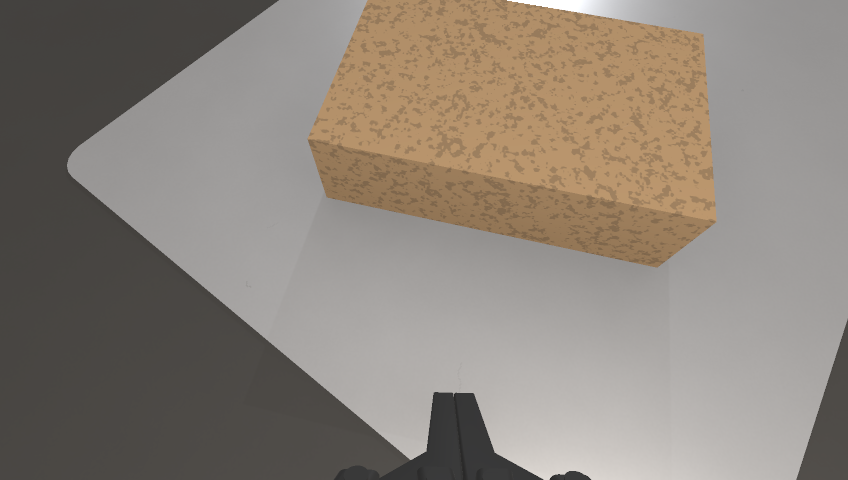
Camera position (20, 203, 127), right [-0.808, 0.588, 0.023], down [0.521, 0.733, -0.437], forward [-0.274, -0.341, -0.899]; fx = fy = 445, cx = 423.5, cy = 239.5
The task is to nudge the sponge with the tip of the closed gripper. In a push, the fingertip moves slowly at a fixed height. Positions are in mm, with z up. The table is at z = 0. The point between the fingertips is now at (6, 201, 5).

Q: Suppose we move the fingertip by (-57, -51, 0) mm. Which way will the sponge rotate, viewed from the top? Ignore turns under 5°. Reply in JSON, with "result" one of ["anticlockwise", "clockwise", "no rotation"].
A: {"result": "no rotation"}
